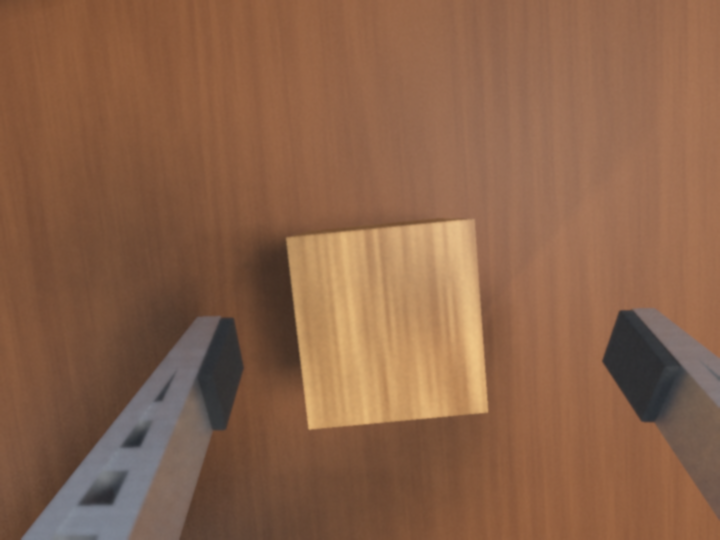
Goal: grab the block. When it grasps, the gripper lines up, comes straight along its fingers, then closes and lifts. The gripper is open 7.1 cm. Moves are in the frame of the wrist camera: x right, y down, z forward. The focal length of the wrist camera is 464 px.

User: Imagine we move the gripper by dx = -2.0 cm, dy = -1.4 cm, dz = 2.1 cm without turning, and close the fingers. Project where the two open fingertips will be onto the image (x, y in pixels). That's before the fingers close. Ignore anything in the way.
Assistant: [178, 269] and [477, 263]

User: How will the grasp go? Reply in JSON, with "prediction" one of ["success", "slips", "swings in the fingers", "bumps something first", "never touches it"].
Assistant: {"prediction": "success"}

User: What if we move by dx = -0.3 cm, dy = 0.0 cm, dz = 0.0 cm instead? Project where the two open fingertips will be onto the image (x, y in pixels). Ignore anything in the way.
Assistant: [226, 342] and [595, 335]

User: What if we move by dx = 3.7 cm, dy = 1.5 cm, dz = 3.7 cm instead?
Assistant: [410, 375] and [670, 370]

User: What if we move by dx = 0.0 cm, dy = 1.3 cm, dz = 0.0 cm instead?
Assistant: [239, 409] and [608, 402]
